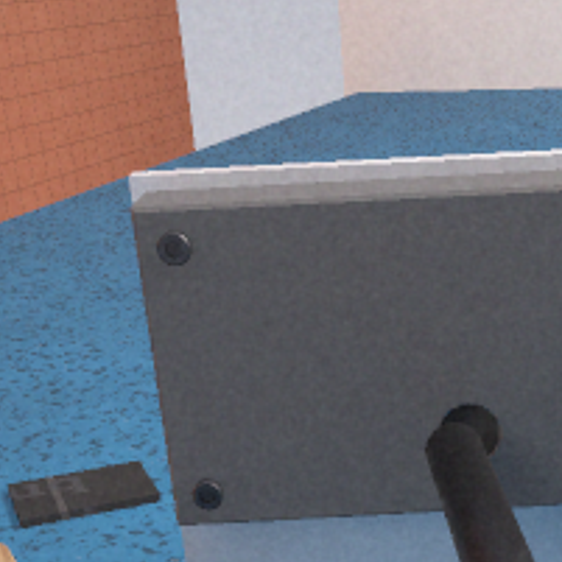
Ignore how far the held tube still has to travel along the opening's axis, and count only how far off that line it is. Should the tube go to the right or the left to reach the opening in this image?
The right
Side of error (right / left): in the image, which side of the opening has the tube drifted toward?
Left
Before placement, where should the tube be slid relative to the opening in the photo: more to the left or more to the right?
It should be slid more to the right.
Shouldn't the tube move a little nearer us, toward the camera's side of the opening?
No
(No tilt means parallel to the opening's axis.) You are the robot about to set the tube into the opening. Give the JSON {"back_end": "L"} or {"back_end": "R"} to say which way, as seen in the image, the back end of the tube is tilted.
{"back_end": "R"}
